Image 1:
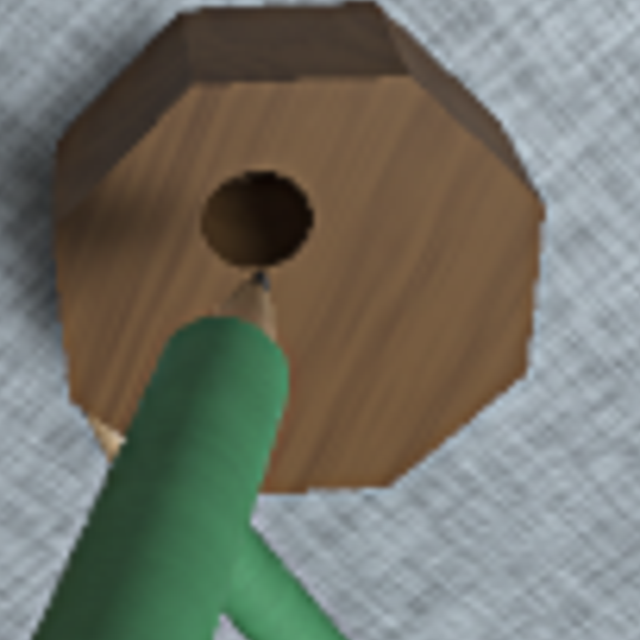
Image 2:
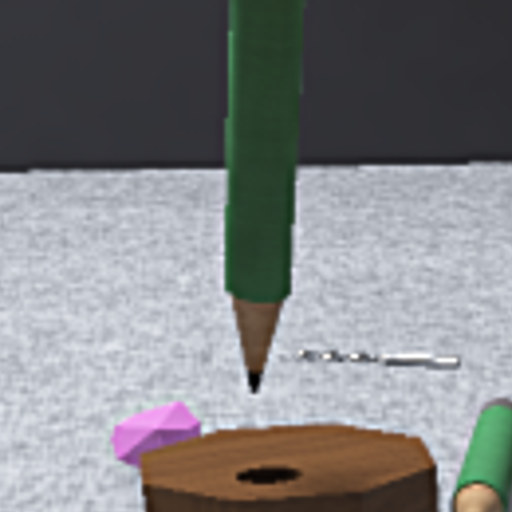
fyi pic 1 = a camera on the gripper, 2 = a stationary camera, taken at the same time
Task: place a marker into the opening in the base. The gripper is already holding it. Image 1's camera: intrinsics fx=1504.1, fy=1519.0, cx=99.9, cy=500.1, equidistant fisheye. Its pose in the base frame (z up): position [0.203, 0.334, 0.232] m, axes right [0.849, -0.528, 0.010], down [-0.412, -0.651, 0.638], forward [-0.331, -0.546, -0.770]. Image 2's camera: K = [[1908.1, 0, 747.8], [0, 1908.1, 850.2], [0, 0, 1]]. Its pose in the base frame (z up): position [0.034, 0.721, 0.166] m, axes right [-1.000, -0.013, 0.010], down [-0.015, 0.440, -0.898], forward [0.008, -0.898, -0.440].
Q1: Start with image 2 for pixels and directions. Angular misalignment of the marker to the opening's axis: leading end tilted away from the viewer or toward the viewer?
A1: Away

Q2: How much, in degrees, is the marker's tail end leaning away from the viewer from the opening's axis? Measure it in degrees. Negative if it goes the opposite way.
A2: -14

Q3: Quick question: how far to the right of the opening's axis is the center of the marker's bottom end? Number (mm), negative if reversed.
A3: -2

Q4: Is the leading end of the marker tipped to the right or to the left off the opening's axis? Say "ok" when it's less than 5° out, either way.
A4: Left

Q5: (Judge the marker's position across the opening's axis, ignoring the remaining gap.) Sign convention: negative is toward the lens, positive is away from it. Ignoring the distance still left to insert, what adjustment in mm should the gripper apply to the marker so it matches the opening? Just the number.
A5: 4
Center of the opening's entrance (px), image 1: (257, 221)
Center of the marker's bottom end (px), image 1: (261, 275)
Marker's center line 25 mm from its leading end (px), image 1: (228, 363)
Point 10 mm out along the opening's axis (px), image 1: (263, 254)
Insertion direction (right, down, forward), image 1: [-0.01, -0.64, 0.77]
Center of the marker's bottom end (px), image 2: (254, 392)
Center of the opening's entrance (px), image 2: (269, 475)
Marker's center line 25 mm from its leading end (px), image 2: (257, 300)
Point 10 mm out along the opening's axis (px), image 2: (265, 437)
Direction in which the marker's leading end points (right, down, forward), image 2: [-0.19, 0.77, 0.61]
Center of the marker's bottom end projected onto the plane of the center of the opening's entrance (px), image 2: (263, 479)
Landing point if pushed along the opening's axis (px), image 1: (246, 197)
